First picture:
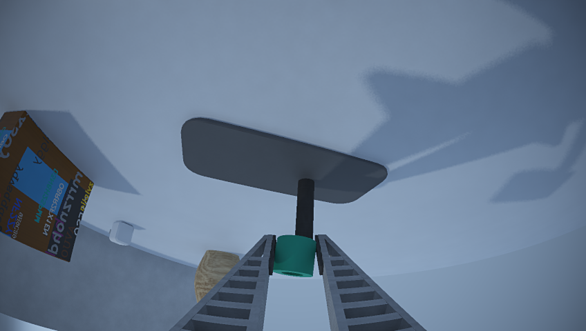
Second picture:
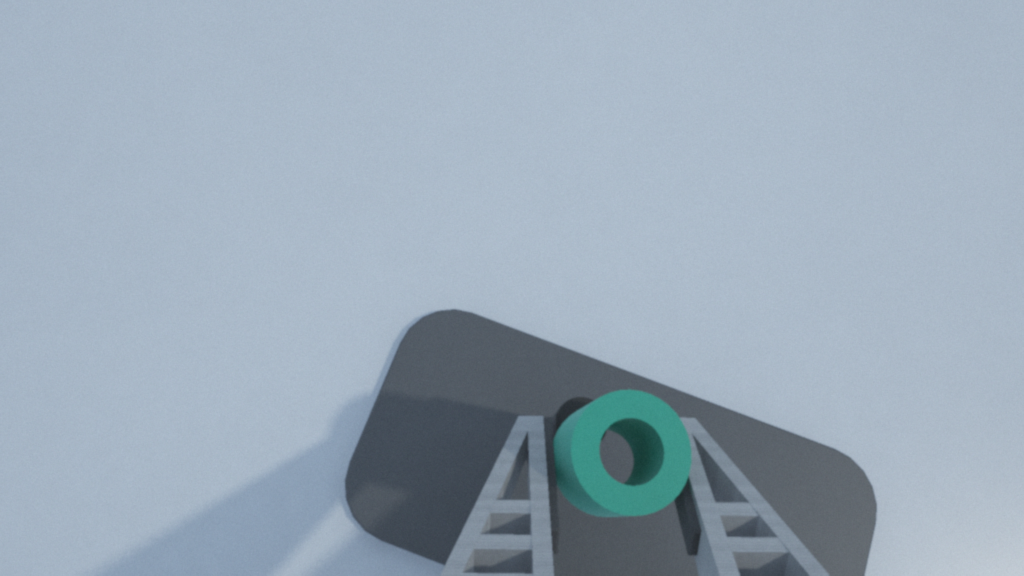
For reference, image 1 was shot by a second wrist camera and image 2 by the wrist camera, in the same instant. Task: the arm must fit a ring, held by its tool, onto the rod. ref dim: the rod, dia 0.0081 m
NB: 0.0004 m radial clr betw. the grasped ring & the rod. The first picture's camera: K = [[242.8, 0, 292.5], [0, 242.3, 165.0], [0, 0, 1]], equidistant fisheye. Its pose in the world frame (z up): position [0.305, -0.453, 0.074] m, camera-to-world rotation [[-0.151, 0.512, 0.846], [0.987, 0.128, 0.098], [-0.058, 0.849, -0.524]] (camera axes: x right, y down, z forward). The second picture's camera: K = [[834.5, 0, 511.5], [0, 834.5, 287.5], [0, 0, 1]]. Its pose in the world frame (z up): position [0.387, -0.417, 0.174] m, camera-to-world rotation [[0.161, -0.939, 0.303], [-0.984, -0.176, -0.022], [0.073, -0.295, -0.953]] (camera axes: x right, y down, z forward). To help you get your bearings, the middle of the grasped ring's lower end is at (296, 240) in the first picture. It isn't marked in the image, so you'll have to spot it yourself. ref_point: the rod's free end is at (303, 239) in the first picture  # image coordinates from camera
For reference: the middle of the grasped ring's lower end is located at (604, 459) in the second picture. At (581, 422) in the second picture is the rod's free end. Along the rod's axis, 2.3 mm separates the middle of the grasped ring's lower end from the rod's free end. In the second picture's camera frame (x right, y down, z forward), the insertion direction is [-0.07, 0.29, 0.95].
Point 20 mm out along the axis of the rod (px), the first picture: (301, 283)
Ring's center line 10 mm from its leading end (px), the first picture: (293, 263)
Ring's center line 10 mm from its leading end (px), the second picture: (623, 454)
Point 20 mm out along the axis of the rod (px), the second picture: (604, 401)
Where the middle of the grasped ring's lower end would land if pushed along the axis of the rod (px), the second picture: (601, 461)
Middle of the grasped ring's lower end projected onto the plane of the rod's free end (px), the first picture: (297, 235)

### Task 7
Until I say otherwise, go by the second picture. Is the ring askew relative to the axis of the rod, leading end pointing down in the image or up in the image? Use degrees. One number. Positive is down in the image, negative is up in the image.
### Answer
-1

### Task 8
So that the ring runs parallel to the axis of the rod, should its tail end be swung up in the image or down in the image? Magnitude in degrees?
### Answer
Up, 1 degree

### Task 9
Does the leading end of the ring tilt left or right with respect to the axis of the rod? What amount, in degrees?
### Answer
Left, 4 degrees

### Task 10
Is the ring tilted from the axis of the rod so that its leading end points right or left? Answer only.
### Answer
Left

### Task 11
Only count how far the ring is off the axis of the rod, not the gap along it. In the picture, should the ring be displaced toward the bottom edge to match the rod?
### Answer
No

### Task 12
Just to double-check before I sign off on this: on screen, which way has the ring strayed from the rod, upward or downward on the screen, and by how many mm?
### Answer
Downward, 6 mm
